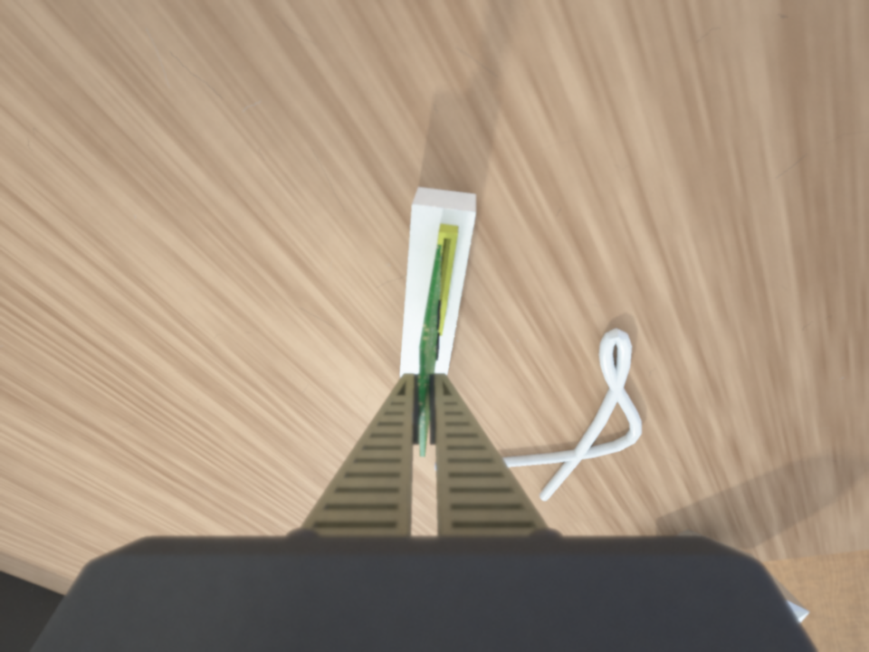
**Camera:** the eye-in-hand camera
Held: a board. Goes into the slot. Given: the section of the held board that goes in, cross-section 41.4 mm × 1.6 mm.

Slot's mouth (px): [440, 289]
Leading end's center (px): [437, 296]
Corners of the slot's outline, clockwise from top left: [443, 237], [451, 238], [437, 332], [431, 331]
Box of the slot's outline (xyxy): [431, 237, 451, 332]
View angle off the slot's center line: 32 degrees
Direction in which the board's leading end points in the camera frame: [0.10, -0.61, 0.79]
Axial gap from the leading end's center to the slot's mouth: 8.0 mm
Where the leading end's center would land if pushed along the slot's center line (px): [439, 285]

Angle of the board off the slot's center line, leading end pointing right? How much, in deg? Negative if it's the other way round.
0

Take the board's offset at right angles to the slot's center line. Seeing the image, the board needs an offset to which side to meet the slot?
The right

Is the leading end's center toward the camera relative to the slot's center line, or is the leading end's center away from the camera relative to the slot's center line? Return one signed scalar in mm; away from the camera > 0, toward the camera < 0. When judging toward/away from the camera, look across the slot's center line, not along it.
-1.7

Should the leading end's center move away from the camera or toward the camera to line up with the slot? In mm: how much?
Away, 1.7 mm

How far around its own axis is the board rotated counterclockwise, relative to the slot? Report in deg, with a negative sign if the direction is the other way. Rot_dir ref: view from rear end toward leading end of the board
5

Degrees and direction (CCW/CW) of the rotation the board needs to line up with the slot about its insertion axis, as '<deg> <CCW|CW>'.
5 CW
